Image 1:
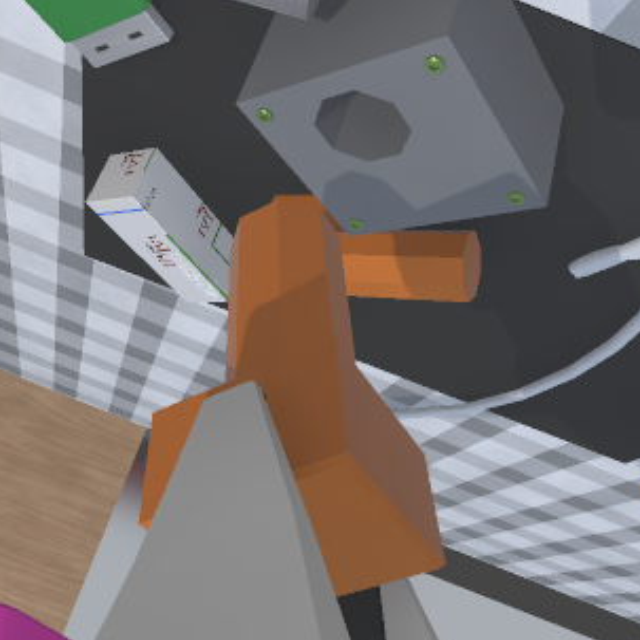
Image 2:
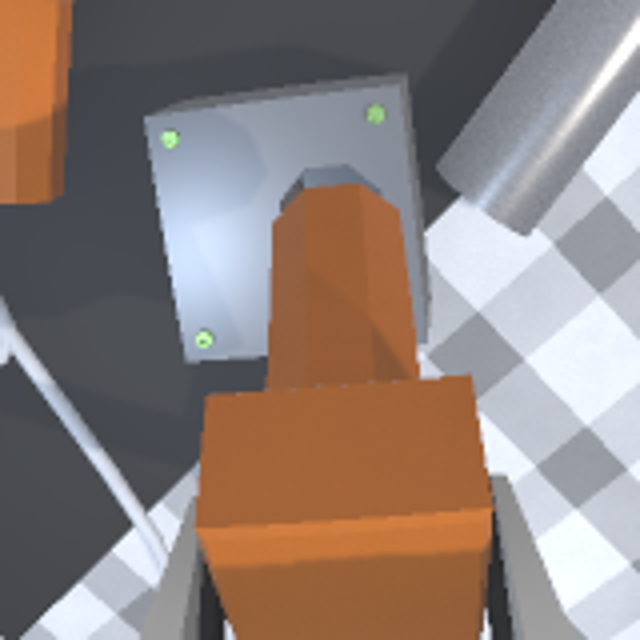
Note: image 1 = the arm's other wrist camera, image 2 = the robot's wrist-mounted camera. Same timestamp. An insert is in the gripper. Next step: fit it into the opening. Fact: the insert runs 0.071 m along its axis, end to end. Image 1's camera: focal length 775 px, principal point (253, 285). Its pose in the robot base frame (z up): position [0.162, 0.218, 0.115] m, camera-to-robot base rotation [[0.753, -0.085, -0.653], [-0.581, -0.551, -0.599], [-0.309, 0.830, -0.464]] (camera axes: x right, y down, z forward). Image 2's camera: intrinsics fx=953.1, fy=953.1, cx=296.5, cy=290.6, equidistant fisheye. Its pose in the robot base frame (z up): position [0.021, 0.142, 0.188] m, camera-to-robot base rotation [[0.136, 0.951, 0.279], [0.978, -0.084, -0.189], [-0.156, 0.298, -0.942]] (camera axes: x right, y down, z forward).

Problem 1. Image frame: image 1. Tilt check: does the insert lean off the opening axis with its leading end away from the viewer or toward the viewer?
away
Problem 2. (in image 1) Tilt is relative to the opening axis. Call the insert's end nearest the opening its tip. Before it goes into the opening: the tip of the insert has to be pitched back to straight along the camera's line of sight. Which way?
Toward the lens
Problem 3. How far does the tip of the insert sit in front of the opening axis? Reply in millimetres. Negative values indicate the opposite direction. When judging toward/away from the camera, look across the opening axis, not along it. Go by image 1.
1.1
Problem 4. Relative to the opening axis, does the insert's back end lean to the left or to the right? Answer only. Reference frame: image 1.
right
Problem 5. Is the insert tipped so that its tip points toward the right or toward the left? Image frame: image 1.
Its tip points toward the left.
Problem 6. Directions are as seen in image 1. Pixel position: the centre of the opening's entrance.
(361, 127)
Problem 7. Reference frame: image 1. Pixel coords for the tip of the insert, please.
(284, 244)
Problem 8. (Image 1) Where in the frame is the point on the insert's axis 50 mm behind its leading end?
(292, 432)
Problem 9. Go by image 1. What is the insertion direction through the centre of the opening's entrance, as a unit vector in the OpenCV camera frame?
[0.31, -0.83, 0.46]
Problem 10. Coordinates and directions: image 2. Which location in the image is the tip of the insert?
(338, 236)
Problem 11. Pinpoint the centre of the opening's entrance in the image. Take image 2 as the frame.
(333, 217)
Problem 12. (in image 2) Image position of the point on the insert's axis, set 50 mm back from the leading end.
(348, 465)
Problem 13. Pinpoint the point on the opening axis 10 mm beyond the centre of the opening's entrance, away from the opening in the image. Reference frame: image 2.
(327, 228)
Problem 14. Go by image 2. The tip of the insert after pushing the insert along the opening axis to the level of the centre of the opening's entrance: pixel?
(359, 192)
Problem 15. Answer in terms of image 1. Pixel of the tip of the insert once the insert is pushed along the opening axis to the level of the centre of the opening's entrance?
(331, 114)
